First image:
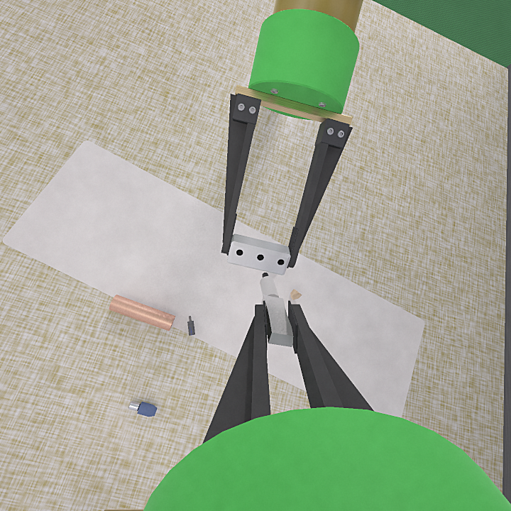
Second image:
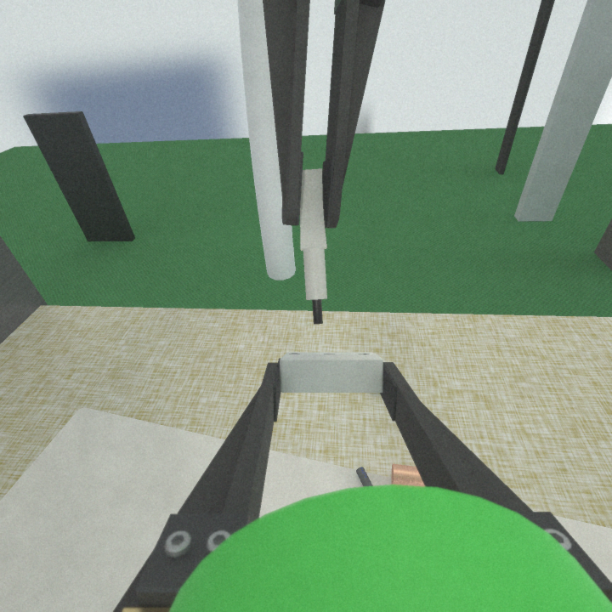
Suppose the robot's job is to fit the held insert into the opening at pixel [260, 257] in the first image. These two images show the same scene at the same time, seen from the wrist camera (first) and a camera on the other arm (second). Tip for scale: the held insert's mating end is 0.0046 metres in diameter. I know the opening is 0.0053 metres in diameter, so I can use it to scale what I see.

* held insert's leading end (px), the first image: (265, 275)
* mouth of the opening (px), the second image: (329, 353)
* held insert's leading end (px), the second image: (318, 323)
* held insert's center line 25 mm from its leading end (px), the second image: (315, 272)
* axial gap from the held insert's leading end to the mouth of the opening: 14.1 mm
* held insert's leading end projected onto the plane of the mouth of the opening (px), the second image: (318, 352)
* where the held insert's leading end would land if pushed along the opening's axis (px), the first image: (264, 265)
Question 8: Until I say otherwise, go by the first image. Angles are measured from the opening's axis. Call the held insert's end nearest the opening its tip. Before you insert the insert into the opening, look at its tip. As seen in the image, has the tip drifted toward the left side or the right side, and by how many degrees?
The left side, 5.1 degrees
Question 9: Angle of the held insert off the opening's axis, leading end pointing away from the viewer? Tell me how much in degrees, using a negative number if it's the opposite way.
4.4
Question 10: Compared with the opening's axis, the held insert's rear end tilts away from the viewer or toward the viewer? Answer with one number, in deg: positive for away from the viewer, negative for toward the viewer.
-4.4
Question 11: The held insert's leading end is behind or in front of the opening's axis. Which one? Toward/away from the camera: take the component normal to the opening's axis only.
behind
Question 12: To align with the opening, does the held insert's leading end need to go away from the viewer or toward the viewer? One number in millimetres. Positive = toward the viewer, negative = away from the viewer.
7.3
